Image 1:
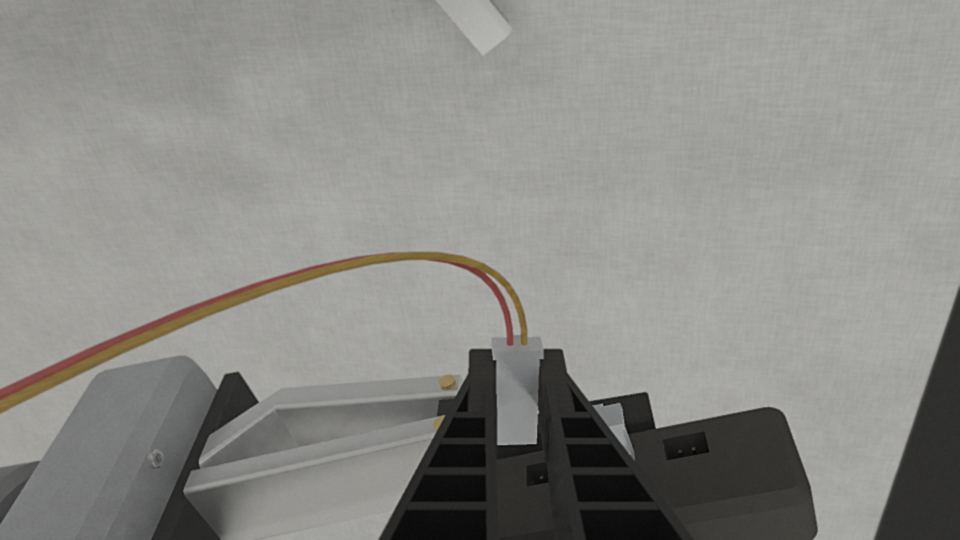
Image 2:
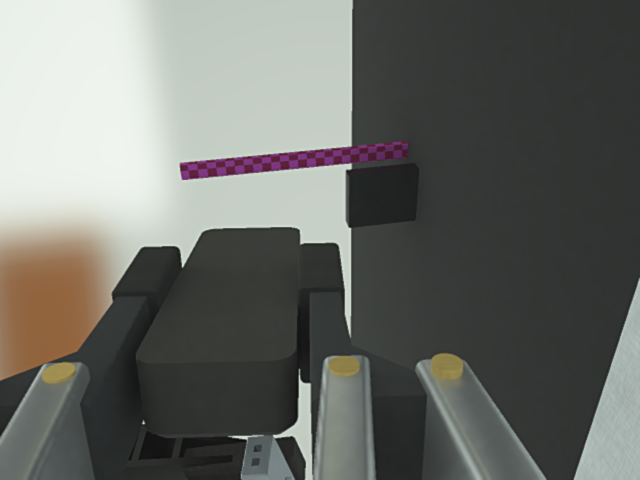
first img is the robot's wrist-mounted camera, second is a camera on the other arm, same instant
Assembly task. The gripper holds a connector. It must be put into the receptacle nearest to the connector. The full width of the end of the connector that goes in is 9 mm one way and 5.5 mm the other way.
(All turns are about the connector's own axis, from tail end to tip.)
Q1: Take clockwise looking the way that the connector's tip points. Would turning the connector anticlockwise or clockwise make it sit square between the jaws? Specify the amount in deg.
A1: Clockwise, 2°
